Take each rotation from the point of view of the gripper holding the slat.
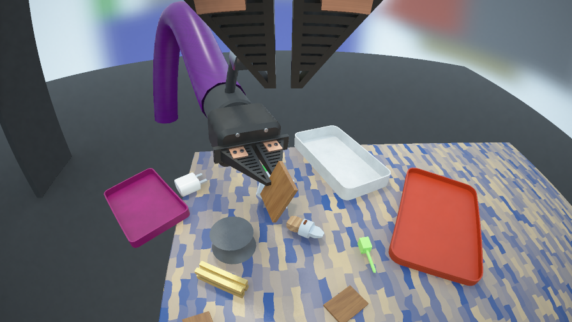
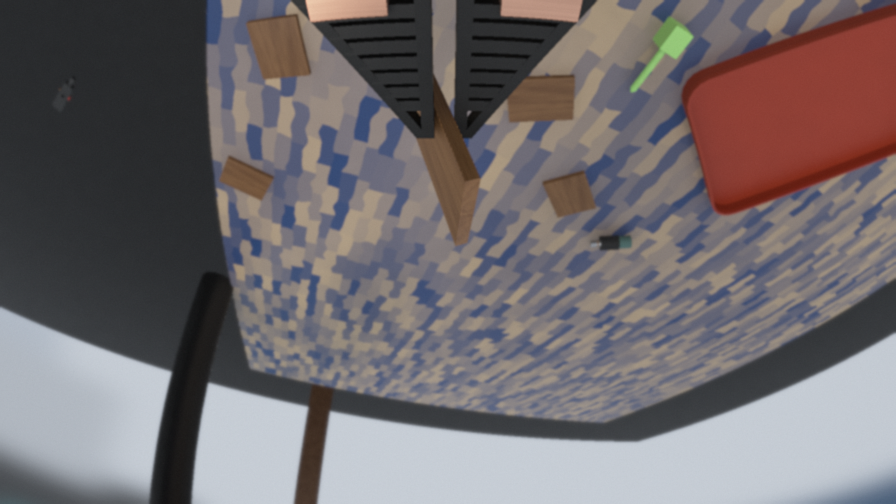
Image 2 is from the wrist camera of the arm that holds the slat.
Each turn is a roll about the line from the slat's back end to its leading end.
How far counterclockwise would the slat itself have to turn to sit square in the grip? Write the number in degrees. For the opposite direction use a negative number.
-18
